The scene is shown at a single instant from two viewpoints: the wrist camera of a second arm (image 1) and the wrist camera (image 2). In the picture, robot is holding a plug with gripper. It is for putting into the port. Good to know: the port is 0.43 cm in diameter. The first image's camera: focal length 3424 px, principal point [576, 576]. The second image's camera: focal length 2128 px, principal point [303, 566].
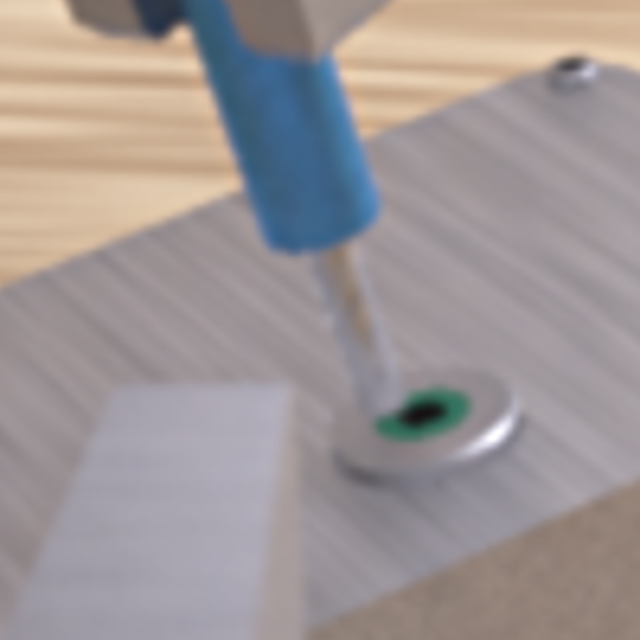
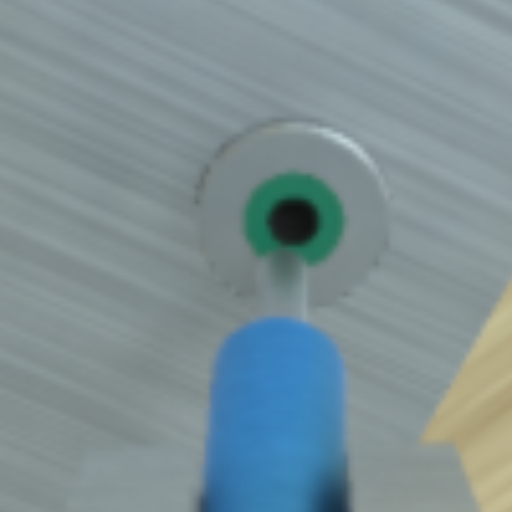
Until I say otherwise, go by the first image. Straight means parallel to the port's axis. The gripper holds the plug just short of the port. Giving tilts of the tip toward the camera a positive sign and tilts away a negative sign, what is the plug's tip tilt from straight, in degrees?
-2°
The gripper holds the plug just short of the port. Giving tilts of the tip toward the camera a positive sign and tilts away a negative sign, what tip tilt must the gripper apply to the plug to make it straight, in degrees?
+2°
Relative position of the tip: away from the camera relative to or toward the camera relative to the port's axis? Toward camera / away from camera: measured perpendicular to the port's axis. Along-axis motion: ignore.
toward
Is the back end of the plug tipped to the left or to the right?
left
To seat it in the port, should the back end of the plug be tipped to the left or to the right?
right
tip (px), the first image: [385, 408]
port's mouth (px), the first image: [422, 414]
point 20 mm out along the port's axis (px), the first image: [370, 197]
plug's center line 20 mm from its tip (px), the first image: [314, 198]
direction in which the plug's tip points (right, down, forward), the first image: [0.24, 0.79, 0.57]
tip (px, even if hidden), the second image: [282, 268]
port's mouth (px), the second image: [293, 221]
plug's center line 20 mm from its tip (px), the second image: [278, 390]
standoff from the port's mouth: 2 mm
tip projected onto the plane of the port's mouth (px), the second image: [282, 258]
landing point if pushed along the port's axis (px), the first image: [390, 432]
